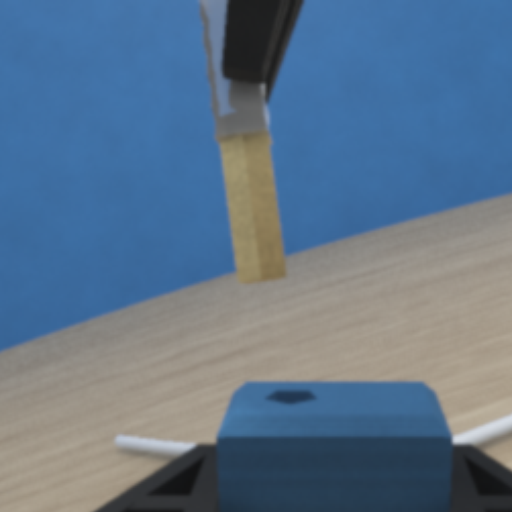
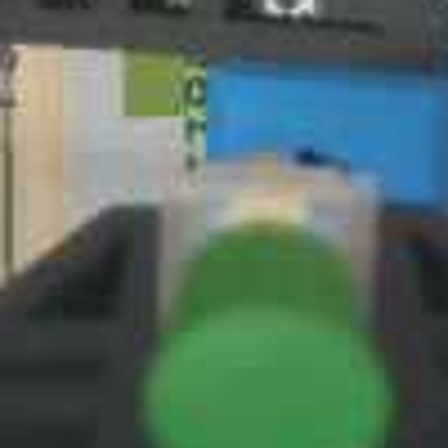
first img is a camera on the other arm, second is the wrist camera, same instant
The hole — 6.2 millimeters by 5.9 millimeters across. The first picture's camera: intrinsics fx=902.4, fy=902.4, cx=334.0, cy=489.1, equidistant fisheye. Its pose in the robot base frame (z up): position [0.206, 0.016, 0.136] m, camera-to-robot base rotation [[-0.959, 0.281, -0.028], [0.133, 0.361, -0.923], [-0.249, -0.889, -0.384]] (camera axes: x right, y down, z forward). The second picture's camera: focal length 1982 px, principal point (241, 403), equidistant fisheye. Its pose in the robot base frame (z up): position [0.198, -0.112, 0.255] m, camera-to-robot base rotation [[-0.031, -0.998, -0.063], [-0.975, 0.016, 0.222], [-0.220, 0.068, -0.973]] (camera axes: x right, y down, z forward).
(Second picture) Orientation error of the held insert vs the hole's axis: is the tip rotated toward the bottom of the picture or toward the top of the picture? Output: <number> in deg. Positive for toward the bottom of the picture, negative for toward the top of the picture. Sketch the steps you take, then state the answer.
Tip at (267, 187)
50 mm back along its center line: (267, 298)
If it were straight, that would be at (46, 421)
The difference has a component of 127.9 px toward the top of the picture
At about 21.18 px/mm, that's 127.9 / 21.18 = 6.0 mm
Its tail end leans asin(6.0 / 50) = 7° that way, so its tip points toward the bottom of the picture
Final answer: 7
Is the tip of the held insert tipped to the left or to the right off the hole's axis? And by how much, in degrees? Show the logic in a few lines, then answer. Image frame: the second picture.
Tip at (267, 187)
50 mm back along its center line: (267, 298)
If it were straight, that would be at (46, 421)
The difference has a component of 215.7 px to the right
At about 21.53 px/mm, that's 215.7 / 21.53 = 10.0 mm
Its tail end leans asin(10.0 / 50) = 12° that way, so its tip points to the left
Final answer: 12° left
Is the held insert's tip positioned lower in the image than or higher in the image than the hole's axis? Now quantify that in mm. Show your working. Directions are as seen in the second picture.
Tip at (267, 187), hole at (314, 187)
Gap along the axis ≈ 13.8 mm
Pushed straight in, it lands at (303, 148)
Its miss has a component of 38.1 px toward the top of the picture
Scale that way ≈ 12.84 px/mm
Offset = 38.1 / 12.84 = 3.0 mm
Final answer: 3.0 mm higher
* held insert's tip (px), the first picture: (263, 280)
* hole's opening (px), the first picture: (291, 396)
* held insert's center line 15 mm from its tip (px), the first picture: (245, 149)
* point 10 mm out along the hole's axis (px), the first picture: (290, 311)
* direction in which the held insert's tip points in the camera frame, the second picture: [0.01, -0.21, 0.98]
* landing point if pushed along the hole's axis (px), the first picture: (265, 399)
